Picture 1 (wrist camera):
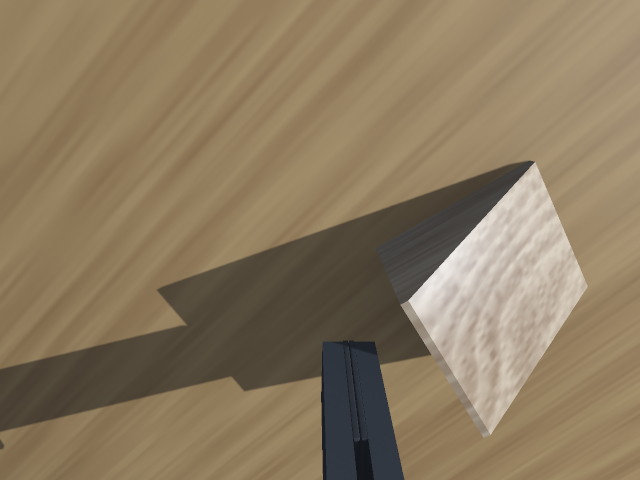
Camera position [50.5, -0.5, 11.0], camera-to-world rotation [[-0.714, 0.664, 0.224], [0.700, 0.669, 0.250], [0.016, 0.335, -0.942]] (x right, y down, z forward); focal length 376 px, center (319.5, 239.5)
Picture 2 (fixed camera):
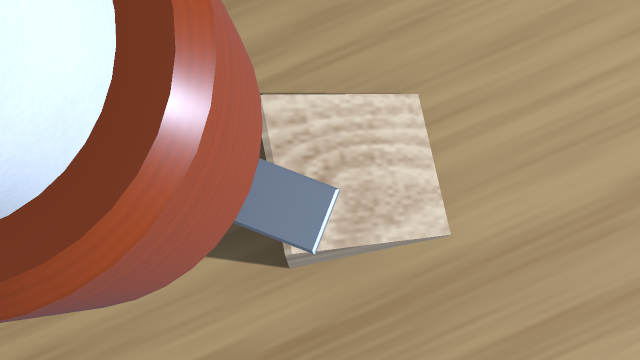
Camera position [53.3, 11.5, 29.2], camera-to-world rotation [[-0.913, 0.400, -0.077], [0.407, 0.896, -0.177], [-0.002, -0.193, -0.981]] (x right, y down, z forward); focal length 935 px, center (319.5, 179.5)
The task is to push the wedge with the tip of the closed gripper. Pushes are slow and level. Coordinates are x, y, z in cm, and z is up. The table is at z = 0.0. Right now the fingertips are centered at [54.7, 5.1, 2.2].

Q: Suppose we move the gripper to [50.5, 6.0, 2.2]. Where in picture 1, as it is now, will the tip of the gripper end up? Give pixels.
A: [485, 293]

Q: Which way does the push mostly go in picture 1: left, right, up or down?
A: right

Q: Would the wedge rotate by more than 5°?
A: Yes
